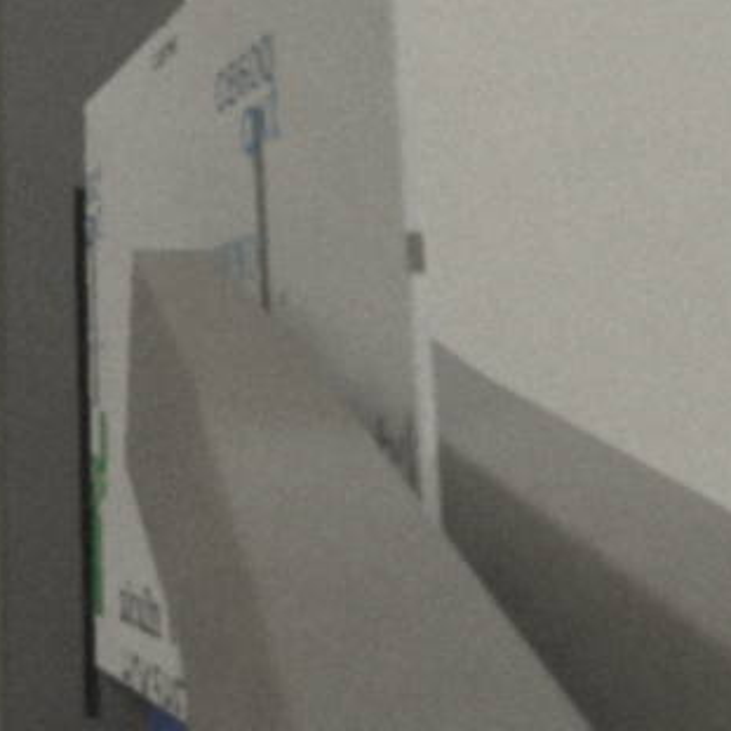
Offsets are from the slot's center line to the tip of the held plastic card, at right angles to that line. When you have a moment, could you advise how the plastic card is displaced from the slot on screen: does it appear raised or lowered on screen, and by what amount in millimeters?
Raised, 6.7 mm

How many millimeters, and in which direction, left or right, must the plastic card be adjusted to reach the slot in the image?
1.4 mm, right

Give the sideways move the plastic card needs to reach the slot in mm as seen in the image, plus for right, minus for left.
+1.4 mm
